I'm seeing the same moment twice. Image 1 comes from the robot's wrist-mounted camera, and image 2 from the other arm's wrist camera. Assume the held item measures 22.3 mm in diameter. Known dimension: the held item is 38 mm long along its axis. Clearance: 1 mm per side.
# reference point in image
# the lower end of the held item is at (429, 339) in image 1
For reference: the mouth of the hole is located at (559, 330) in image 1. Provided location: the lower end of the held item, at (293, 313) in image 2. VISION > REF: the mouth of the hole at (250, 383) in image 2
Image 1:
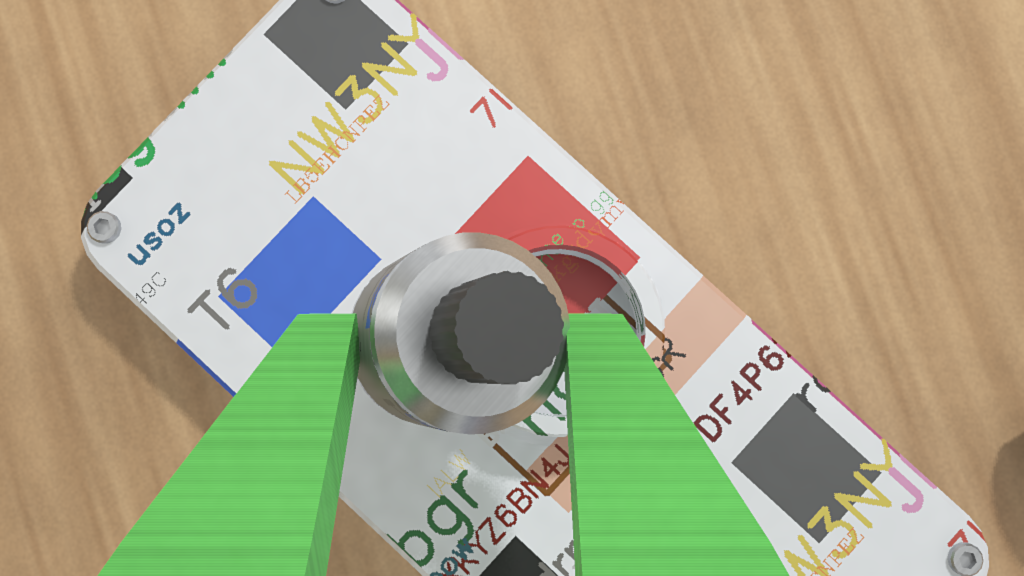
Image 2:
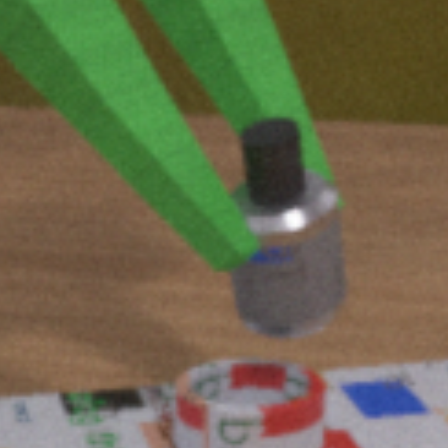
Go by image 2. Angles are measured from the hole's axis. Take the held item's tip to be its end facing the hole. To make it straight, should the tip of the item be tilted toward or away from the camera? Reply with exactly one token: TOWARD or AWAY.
TOWARD
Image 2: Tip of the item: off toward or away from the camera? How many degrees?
Away, 13.6°
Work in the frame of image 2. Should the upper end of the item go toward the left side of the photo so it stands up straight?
No
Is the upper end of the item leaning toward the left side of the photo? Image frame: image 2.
Yes
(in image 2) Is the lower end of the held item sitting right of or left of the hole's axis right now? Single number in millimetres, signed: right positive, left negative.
8.0
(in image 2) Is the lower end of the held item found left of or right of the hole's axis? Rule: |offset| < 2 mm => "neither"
Right
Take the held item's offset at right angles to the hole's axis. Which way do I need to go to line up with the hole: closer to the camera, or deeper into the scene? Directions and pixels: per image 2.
Closer to the camera.
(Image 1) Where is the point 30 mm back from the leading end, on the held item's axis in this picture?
(488, 330)
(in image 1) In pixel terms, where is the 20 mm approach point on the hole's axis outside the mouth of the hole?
(566, 323)
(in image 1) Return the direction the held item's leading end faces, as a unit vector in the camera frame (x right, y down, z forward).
[-0.28, 0.08, 0.96]
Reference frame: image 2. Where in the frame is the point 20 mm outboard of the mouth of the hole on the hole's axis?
(253, 281)
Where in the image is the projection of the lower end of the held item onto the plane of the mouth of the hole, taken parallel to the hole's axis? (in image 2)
(291, 357)
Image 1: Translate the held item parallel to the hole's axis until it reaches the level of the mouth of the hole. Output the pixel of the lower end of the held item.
(434, 341)
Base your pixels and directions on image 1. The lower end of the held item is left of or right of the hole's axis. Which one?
Left
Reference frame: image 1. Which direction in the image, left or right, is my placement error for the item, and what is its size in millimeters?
Left, 17.4 mm
